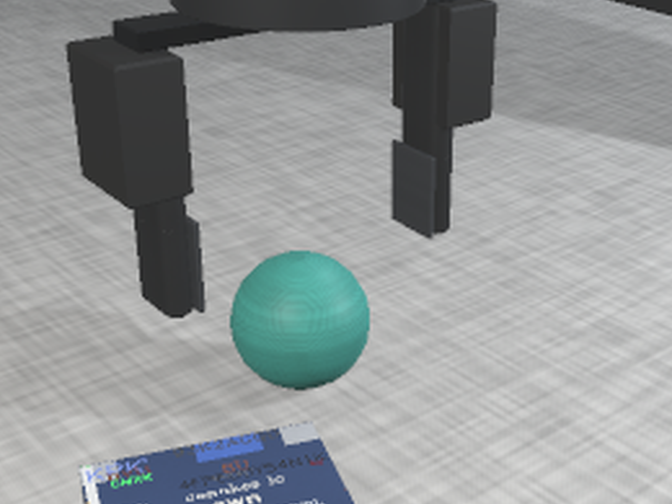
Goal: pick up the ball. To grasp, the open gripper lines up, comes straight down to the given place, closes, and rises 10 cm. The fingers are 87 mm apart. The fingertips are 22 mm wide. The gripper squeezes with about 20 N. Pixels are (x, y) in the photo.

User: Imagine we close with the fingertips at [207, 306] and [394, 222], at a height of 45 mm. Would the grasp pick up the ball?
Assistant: No
